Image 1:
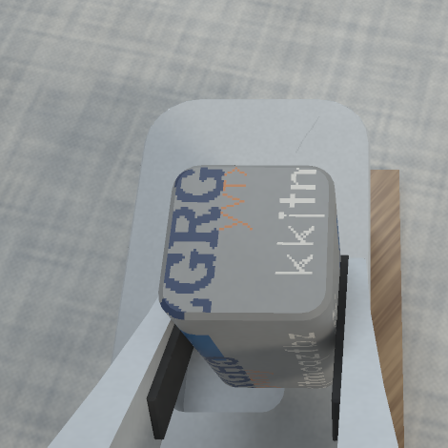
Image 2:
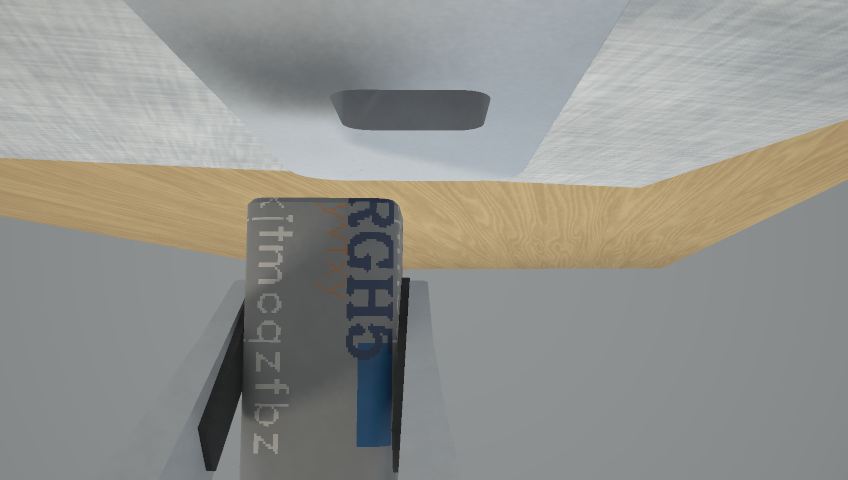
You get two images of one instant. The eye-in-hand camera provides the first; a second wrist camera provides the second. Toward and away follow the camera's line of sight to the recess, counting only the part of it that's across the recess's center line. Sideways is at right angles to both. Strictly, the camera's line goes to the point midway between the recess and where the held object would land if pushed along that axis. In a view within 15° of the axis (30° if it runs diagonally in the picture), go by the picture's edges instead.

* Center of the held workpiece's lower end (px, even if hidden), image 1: (282, 328)
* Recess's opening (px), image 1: (227, 352)
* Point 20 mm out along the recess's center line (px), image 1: (201, 314)
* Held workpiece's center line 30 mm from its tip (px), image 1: (252, 247)
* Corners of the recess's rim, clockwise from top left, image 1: (176, 296), (289, 297), (283, 412), (162, 412)
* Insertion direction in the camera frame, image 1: [0.00, 0.42, 0.91]
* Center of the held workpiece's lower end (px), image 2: (330, 207)
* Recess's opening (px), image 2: (411, 112)
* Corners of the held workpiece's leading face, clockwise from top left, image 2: (248, 197), (393, 198), (399, 216), (277, 216)
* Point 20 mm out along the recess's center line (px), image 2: (410, 275)
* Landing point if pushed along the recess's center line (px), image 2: (332, 113)
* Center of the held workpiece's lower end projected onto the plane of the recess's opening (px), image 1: (290, 349)
